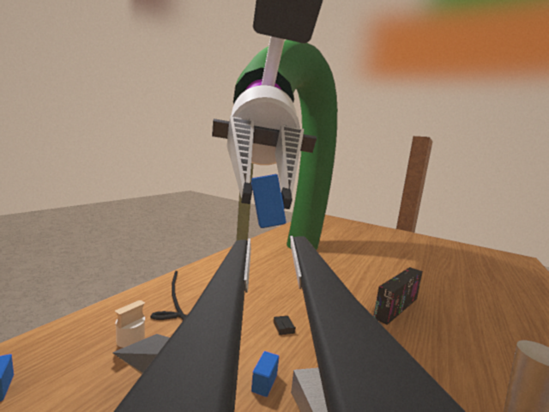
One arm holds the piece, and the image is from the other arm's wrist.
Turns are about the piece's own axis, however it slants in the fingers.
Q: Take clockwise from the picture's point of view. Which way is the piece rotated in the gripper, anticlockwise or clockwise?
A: Anticlockwise
